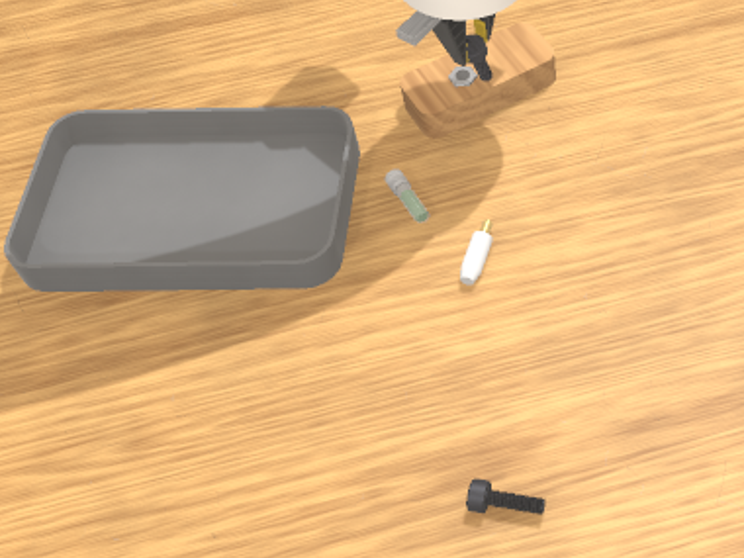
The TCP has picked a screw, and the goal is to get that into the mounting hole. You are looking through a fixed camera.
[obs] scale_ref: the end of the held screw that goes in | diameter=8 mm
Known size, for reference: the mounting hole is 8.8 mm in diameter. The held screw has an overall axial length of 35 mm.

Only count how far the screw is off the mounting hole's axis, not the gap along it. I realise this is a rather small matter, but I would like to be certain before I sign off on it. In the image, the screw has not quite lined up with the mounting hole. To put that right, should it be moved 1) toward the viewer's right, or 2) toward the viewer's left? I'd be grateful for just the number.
2
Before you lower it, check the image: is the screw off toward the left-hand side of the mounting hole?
No
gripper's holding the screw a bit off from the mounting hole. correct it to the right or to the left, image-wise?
to the left
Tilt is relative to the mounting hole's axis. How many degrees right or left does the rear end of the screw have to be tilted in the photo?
10° right.
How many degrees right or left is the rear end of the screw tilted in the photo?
10° left.
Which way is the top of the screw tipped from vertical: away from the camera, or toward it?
toward
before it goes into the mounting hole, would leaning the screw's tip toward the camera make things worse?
no
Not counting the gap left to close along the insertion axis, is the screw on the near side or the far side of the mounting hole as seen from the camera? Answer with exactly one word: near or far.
near
